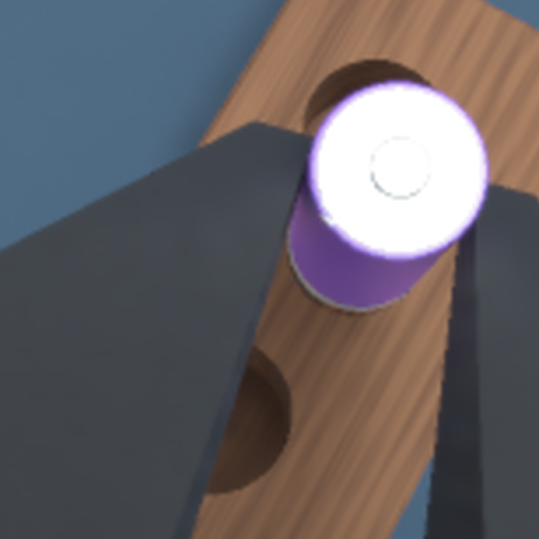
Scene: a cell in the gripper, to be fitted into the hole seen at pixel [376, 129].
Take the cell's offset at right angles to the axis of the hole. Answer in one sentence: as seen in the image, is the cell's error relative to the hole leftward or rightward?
Its error is leftward.
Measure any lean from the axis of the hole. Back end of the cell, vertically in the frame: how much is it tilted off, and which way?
5°, down
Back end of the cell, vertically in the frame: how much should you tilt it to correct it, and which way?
5°, up
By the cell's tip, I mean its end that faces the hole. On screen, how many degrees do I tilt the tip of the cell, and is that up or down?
5°, down
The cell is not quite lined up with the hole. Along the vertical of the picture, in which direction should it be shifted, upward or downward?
Upward
